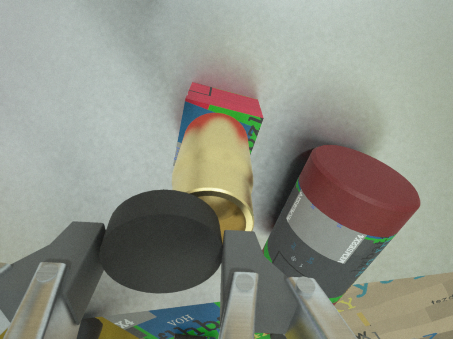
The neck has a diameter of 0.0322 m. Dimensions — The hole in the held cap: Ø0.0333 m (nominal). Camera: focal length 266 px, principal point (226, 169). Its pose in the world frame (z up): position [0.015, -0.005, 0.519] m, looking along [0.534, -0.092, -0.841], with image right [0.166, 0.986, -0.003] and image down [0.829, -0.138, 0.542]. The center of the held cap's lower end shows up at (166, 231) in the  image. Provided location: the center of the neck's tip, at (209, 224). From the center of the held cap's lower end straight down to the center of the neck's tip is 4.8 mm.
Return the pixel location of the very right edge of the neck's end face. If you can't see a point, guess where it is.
(251, 230)
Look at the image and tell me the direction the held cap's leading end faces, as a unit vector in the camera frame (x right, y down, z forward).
[-0.12, -0.55, 0.82]
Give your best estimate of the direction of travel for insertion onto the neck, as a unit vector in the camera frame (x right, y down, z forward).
[0.00, -0.54, 0.84]
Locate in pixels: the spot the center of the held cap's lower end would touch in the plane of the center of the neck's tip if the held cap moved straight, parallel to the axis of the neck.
(168, 221)
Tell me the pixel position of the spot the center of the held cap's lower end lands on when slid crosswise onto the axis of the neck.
(208, 234)
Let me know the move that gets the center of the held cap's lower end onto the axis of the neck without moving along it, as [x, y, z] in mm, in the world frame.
[3.9, 13.9, 0.0]
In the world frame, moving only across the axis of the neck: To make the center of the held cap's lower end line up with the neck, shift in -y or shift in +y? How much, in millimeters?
+y, 13.9 mm
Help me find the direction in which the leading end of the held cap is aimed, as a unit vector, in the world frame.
[-0.04, -0.12, -0.99]
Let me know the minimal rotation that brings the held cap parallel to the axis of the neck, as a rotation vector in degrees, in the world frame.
[7, -2, 0]
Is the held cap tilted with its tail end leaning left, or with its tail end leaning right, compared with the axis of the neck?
right
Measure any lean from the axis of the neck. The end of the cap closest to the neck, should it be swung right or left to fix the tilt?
It should be swung right.
